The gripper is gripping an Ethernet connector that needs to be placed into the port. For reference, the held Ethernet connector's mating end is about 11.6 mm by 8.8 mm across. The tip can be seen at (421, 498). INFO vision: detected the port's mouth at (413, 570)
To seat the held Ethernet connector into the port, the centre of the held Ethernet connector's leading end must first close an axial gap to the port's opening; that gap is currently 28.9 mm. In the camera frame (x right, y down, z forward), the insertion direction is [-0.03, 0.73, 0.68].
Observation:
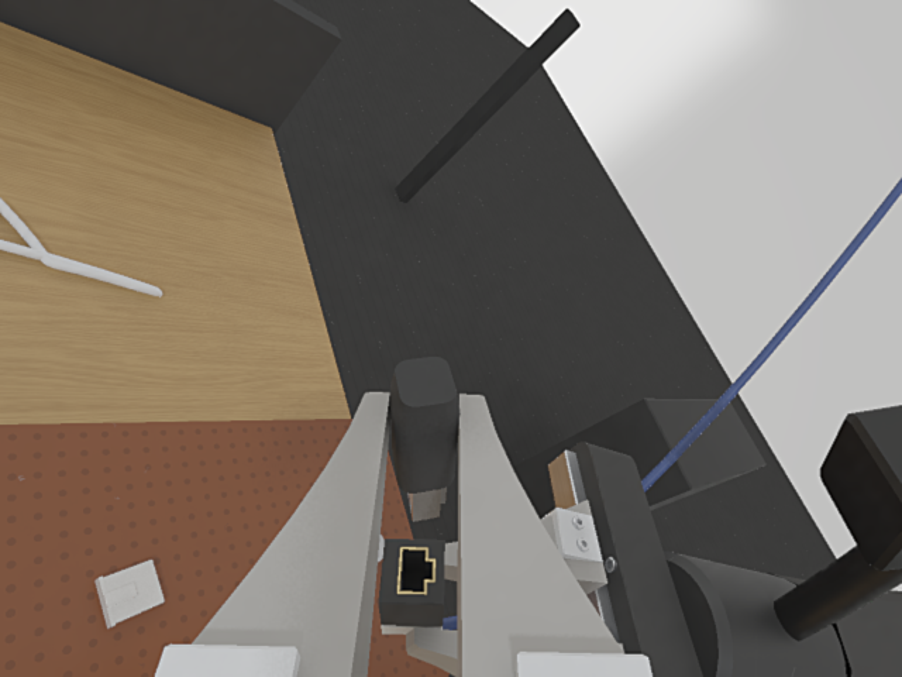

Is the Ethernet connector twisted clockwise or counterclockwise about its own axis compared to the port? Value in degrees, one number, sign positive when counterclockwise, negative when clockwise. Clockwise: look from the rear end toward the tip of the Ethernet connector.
13
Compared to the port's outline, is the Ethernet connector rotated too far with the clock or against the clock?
against
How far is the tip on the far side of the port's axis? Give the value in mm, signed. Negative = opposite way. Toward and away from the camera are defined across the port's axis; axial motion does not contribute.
5.2
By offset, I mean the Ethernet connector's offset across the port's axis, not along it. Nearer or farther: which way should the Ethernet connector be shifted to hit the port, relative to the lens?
Nearer
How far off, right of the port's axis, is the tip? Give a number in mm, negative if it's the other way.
2.6
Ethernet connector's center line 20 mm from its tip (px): (423, 452)
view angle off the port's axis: 23 degrees
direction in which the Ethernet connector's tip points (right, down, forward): [-0.05, 0.73, 0.68]
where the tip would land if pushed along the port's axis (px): (422, 551)
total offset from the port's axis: 5.9 mm
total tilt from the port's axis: 1 degree
